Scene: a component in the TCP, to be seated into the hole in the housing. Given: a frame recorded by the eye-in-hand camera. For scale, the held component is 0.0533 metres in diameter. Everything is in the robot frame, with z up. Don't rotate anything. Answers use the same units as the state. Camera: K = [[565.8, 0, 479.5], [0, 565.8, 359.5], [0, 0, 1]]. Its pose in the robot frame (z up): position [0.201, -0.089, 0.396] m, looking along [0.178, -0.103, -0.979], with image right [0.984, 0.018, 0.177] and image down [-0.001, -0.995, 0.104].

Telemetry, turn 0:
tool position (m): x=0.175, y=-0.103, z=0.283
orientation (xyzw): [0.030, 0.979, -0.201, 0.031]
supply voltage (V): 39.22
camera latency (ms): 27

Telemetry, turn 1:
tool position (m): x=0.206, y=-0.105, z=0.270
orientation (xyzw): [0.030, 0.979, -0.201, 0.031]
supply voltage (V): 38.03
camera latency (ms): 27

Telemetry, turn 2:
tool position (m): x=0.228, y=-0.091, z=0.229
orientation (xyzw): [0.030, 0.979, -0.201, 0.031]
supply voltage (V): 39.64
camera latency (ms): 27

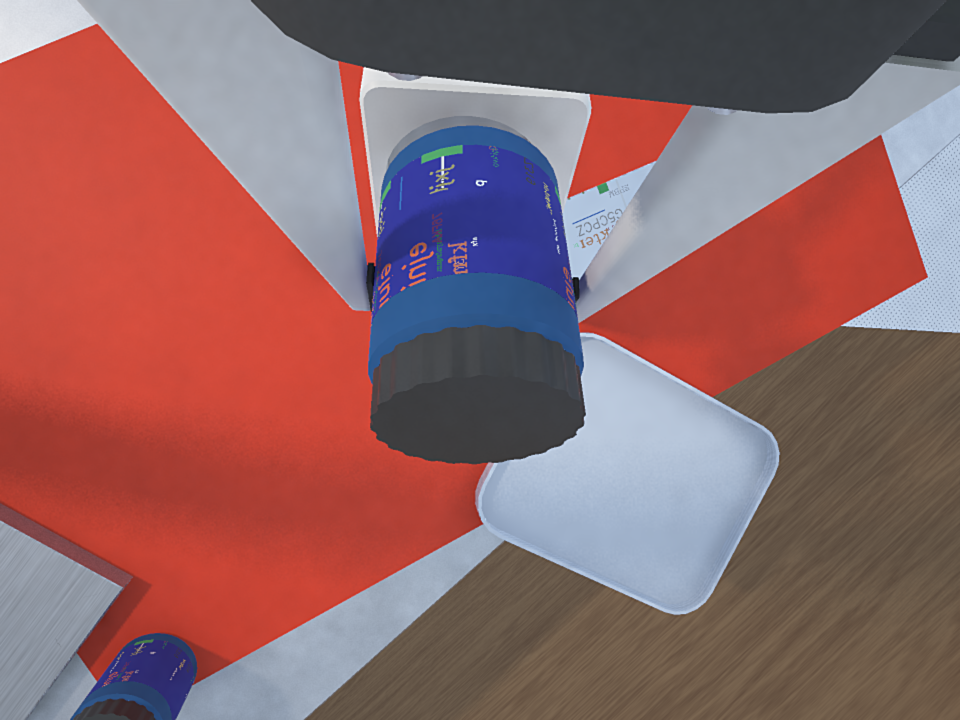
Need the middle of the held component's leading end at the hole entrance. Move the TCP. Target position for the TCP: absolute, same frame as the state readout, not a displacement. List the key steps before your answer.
Now at x=0.228, y=-0.091, z=0.229
Move by x=0.002, y=0.008, z=-0.025
x: 0.228 + 0.002 = 0.230
y: -0.091 + 0.008 = -0.083
z: 0.229 - 0.025 = 0.204
Answer: x=0.230, y=-0.083, z=0.204
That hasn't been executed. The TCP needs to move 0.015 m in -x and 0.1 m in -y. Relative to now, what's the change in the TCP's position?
x=-0.015, y=-0.100, z=0.000
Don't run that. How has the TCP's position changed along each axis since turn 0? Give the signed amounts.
x=0.053, y=0.012, z=-0.054
